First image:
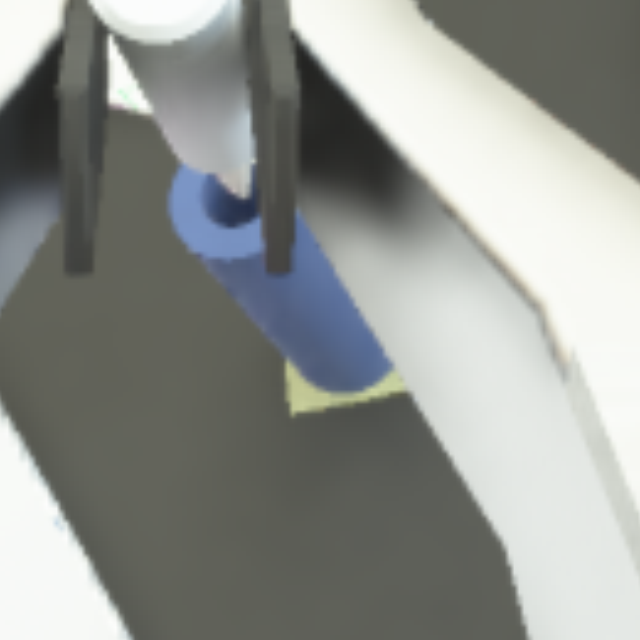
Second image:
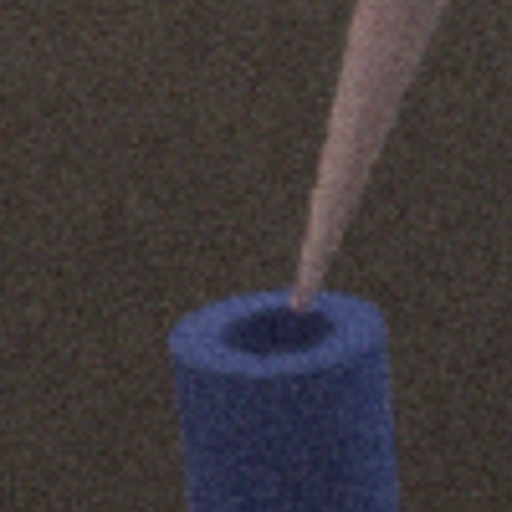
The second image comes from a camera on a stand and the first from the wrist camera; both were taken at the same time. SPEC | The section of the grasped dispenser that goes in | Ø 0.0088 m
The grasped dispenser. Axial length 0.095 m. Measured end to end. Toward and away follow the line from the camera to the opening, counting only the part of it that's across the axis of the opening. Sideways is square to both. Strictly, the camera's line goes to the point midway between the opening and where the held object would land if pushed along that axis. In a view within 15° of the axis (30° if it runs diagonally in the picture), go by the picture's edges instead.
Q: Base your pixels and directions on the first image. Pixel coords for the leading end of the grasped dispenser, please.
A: [242, 192]

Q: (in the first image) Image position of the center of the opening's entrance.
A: [237, 190]

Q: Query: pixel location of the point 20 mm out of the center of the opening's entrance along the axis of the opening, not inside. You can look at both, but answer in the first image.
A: [185, 122]

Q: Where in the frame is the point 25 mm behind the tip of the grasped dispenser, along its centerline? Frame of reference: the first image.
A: [228, 156]

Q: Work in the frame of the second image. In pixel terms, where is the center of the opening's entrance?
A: [277, 331]

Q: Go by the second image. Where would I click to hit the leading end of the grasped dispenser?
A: [300, 306]

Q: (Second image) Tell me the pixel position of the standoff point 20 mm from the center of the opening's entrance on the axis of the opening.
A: [257, 134]

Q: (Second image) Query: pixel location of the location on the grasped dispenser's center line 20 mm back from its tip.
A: [356, 133]

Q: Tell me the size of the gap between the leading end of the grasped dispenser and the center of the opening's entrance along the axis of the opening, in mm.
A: 3.0 mm

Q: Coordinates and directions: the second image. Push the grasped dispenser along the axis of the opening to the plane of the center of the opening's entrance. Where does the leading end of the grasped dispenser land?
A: [302, 335]

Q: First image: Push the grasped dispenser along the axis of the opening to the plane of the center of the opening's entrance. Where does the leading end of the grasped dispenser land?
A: [249, 202]

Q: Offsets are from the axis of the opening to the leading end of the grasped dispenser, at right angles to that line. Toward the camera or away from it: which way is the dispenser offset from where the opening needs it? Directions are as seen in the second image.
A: Toward

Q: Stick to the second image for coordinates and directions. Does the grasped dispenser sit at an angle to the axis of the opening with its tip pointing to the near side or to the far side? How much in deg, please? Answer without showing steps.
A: Far side, 13 degrees

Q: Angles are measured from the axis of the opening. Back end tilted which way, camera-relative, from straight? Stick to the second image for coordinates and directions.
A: Toward the camera.

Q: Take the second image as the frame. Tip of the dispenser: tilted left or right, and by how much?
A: Left by 20°

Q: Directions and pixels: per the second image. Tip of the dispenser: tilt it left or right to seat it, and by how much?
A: Right by 20°

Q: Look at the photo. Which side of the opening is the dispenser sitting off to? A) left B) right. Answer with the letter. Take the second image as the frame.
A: B

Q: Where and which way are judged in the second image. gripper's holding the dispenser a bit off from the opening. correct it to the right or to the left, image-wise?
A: to the left

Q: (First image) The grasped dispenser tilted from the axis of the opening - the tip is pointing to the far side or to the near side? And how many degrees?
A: Far side, 23 degrees
